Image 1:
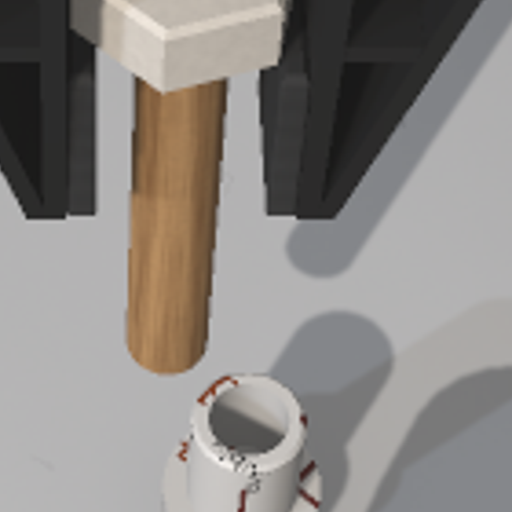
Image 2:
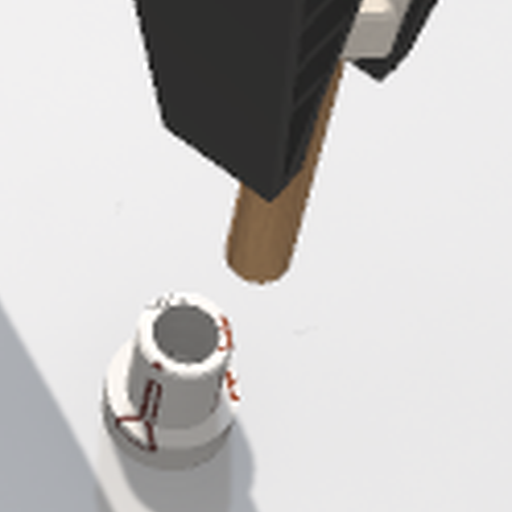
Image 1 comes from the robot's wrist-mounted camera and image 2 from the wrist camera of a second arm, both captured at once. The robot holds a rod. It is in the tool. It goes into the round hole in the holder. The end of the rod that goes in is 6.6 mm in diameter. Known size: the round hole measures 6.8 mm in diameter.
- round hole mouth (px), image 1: (249, 419)
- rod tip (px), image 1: (166, 339)
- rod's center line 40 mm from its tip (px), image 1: (184, 26)
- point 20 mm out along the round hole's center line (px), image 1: (264, 284)
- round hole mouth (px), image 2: (186, 333)
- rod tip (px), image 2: (257, 254)
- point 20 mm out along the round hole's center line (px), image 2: (212, 229)
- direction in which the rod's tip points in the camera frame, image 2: [-0.05, 0.63, 0.77]
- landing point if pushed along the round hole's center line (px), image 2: (245, 300)
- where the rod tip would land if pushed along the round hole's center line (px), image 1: (163, 397)
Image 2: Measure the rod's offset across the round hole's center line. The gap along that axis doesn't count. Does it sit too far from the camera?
Yes.
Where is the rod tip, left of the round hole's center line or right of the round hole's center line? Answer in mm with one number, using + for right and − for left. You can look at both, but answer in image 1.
-7
